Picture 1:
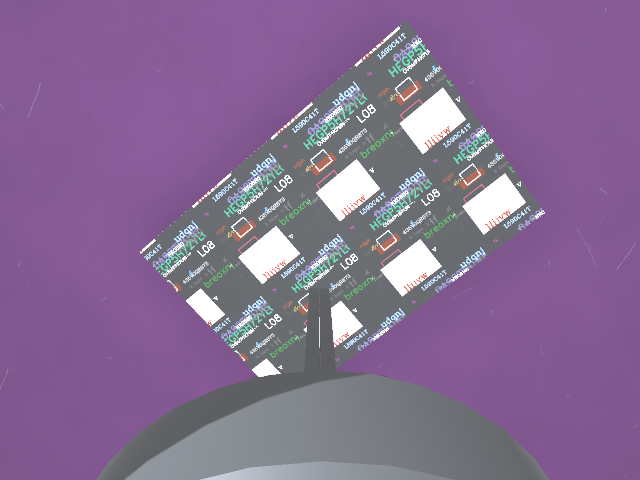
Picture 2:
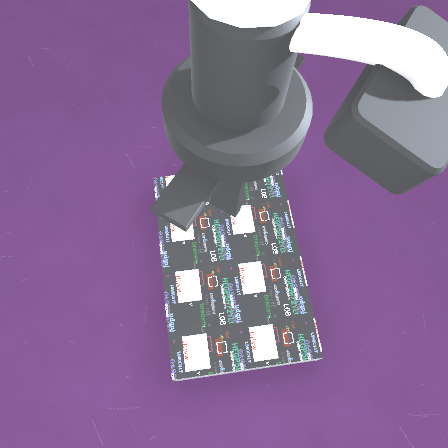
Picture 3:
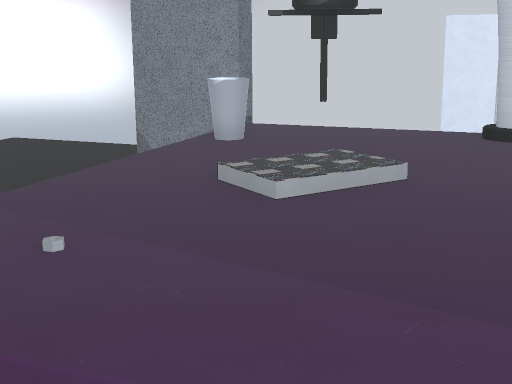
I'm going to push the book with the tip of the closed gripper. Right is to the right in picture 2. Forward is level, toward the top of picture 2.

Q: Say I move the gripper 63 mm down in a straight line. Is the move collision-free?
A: Yes
